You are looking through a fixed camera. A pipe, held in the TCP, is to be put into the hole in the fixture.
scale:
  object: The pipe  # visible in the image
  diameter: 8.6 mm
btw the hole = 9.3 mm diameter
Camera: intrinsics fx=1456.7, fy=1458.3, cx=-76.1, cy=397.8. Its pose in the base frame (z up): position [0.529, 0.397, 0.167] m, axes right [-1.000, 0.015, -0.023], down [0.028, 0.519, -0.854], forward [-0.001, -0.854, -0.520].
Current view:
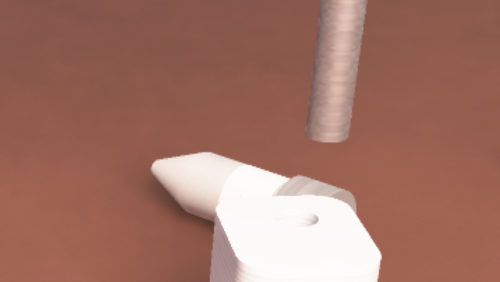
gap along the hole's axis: 17.3 mm
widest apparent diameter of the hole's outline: 45 px
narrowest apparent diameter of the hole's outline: 18 px
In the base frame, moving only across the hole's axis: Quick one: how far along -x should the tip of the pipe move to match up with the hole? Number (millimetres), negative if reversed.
-4.7
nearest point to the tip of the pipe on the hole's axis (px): (305,139)
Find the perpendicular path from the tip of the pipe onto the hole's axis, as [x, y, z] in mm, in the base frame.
[4.7, 2.0, 0.0]
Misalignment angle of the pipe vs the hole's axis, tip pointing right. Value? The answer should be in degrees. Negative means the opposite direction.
0
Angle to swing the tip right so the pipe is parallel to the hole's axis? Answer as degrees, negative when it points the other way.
0
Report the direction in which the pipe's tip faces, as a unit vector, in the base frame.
[0.00, 0.00, -1.00]
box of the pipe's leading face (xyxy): [305, 127, 348, 142]
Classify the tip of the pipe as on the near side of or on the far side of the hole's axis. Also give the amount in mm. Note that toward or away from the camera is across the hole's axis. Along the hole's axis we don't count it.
3.2 mm to the far side
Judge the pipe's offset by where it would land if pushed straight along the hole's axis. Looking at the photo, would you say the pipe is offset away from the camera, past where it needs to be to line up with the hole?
Yes
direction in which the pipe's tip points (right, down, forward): [0.02, 0.85, 0.52]
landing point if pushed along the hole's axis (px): (316,213)
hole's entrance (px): (296,217)
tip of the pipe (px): (326,134)
